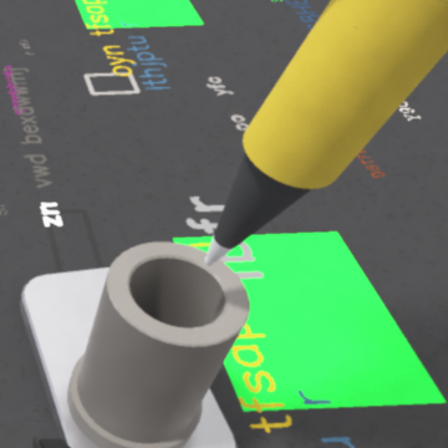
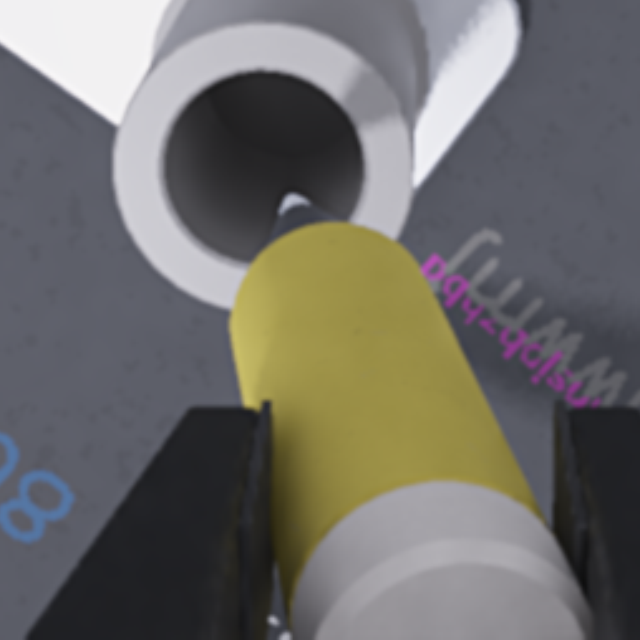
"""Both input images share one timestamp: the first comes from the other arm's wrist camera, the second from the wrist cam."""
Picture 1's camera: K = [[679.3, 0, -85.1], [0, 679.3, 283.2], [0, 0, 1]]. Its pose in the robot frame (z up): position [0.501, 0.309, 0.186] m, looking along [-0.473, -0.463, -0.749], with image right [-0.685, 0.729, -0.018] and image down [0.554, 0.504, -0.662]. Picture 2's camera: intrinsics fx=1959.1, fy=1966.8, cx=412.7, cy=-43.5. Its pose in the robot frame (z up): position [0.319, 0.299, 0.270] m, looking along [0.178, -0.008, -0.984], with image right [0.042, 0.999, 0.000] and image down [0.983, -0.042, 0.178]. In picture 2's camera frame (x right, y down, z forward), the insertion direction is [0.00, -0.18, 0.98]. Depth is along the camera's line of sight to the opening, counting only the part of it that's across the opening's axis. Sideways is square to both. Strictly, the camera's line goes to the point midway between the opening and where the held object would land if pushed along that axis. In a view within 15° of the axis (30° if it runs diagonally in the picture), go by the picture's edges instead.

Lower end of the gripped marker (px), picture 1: (208, 262)
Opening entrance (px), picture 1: (177, 289)
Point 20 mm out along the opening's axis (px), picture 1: (201, 230)
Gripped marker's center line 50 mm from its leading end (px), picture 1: (342, 84)
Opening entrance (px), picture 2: (263, 170)
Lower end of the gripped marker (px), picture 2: (292, 203)
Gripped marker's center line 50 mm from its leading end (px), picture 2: (356, 390)
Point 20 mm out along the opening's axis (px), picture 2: (249, 226)
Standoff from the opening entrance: 12.6 mm
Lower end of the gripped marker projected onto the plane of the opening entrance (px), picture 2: (299, 168)
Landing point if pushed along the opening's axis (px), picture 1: (192, 298)
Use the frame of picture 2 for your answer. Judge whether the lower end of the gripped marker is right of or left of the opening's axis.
Right
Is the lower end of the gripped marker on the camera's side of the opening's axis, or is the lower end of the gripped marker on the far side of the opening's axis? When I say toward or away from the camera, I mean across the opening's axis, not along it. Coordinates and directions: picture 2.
Camera's side
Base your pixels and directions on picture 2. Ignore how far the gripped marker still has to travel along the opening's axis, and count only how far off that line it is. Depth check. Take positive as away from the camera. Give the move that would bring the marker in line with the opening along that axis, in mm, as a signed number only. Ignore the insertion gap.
+1.1
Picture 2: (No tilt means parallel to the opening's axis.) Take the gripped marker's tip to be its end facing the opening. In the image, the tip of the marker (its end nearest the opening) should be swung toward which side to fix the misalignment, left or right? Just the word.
right
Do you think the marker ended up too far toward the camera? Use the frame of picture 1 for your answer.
Yes
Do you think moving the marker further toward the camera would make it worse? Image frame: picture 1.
Yes
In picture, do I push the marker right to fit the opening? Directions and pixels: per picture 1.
No
